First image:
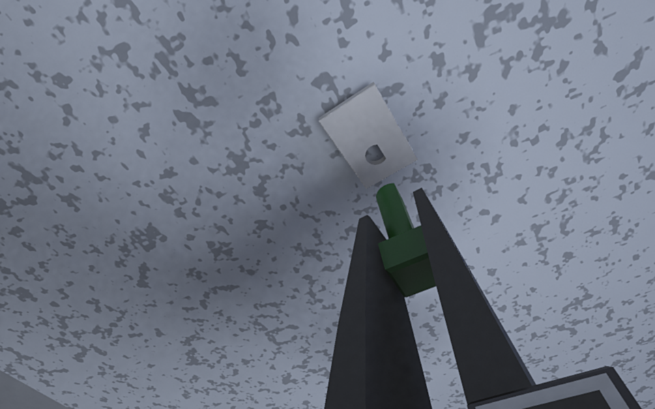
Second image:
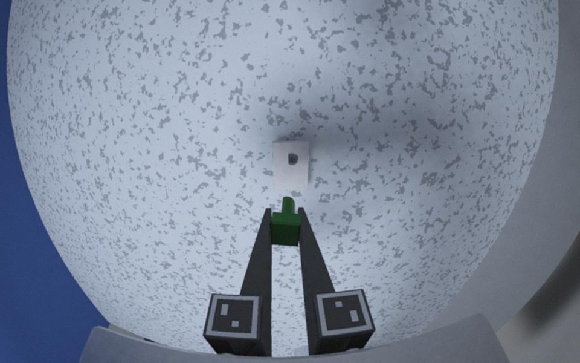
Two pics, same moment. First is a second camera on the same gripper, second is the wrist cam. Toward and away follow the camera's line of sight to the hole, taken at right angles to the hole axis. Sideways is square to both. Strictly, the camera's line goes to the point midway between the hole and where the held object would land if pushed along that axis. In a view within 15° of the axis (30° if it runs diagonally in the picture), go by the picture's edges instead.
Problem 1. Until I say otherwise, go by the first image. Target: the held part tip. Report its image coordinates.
(390, 195)
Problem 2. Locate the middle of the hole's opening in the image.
(376, 154)
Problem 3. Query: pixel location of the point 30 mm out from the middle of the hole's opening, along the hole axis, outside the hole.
(386, 184)
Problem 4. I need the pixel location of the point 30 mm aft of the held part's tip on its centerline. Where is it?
(413, 257)
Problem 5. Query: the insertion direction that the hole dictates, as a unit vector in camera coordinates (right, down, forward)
[-0.03, -0.54, 0.84]
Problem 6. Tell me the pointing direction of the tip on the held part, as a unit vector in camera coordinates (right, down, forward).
[-0.08, -0.63, 0.77]
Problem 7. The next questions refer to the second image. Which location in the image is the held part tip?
(286, 203)
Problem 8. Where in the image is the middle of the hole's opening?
(292, 159)
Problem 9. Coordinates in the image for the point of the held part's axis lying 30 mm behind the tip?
(285, 227)
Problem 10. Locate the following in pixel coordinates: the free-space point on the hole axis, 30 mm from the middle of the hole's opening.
(291, 174)
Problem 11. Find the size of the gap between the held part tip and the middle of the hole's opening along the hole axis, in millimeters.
55 mm
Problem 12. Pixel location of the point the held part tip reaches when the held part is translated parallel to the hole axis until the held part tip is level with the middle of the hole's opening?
(289, 169)
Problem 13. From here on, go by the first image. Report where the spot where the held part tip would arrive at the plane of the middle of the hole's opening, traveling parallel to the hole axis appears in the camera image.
(370, 137)
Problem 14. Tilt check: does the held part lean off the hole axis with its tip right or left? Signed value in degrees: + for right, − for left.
-1
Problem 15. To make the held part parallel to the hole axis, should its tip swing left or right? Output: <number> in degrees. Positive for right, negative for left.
1
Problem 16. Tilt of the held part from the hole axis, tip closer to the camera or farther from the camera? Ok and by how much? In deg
Closer, 7 deg
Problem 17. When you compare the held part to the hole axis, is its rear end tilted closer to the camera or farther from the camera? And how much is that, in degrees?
Farther, 7 deg
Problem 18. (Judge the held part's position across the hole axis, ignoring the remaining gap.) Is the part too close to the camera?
Yes.
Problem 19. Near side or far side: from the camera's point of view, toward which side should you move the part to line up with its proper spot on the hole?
Far side
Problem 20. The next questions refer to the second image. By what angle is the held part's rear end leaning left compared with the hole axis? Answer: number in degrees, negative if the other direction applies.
0
